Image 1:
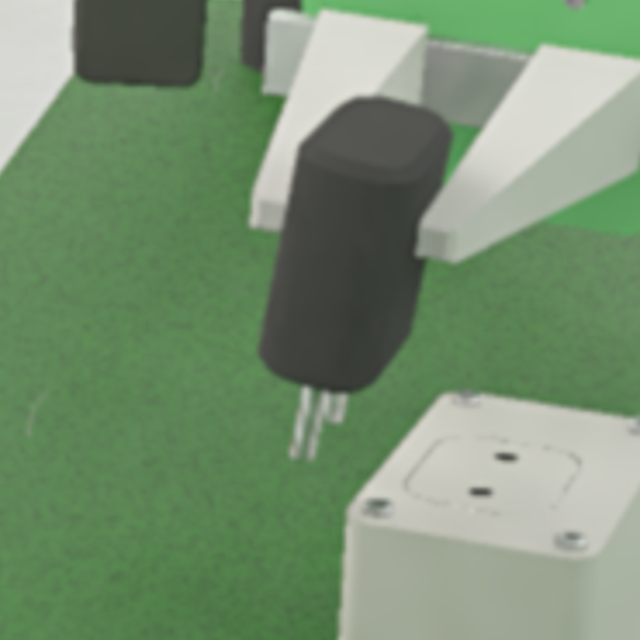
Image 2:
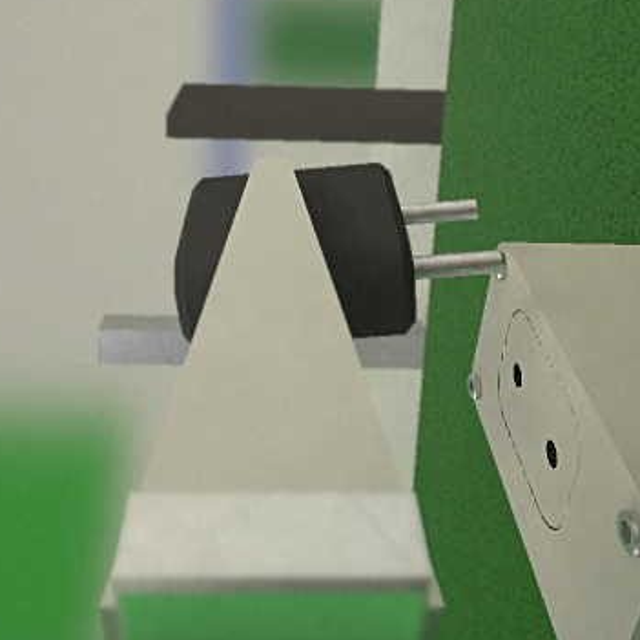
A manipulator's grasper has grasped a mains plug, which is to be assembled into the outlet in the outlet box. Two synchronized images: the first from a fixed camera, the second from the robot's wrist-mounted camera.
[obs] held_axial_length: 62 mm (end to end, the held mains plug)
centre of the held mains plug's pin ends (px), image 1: [315, 438]
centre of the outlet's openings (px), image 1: [493, 474]
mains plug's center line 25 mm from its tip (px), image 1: [340, 317]
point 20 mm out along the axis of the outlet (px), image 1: [501, 375]
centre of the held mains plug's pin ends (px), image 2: [489, 233]
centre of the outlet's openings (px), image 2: [533, 412]
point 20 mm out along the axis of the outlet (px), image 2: [434, 410]
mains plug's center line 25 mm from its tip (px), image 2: [367, 243]
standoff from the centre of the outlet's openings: 8.5 mm
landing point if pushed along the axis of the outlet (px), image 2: [530, 234]
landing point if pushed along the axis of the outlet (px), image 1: [313, 480]
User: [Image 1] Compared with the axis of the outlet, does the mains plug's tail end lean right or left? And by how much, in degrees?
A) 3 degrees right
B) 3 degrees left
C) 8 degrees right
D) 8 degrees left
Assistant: C
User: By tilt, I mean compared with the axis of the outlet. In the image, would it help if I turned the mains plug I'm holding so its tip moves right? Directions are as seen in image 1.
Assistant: Yes
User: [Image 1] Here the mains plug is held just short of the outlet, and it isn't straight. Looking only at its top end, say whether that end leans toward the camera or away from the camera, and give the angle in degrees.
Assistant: Toward the camera, 4°
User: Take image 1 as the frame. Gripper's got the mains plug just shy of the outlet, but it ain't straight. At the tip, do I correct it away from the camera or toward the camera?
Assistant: Toward
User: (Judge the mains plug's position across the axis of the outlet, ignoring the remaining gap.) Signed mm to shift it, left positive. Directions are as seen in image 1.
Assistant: -33.7 mm
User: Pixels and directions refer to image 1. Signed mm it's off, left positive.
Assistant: 33.7 mm
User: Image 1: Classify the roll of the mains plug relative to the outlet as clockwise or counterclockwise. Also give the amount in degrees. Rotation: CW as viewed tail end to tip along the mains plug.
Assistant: 2 degrees counterclockwise
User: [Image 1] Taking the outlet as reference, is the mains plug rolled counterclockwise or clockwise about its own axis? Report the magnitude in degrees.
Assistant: 2 degrees counterclockwise
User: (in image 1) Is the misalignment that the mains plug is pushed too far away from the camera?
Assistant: No
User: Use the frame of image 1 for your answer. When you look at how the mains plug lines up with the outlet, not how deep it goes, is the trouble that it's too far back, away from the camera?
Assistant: No
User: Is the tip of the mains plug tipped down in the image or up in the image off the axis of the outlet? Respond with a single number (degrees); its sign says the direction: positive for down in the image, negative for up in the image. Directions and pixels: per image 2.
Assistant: -5
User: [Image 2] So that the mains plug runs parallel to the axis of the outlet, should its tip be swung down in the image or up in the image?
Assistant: down
